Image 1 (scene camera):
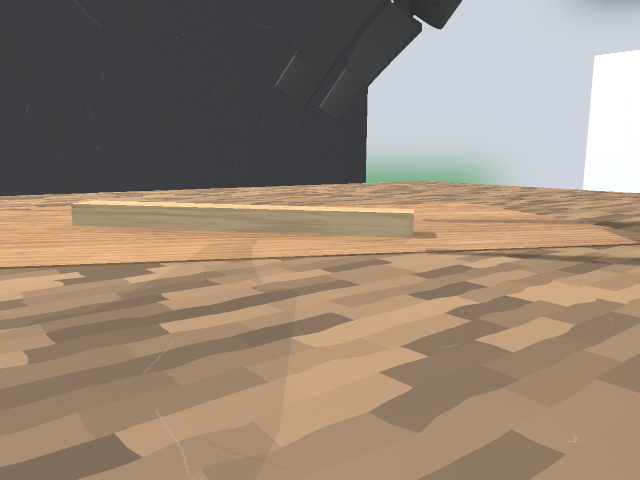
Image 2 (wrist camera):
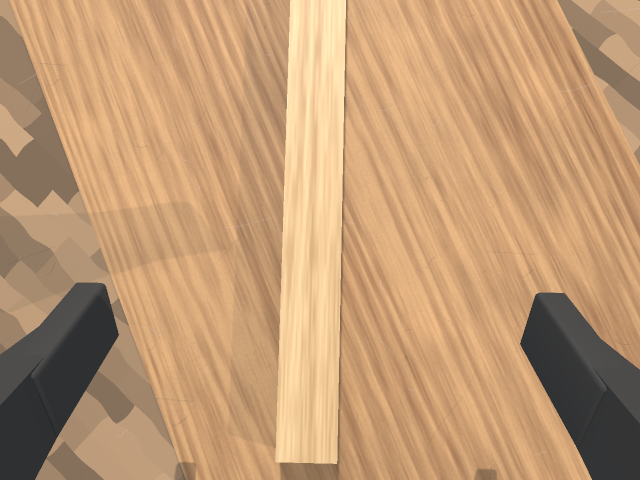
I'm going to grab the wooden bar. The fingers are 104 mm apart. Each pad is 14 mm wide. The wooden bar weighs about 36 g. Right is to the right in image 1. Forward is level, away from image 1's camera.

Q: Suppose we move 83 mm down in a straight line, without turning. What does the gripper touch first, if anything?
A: The table
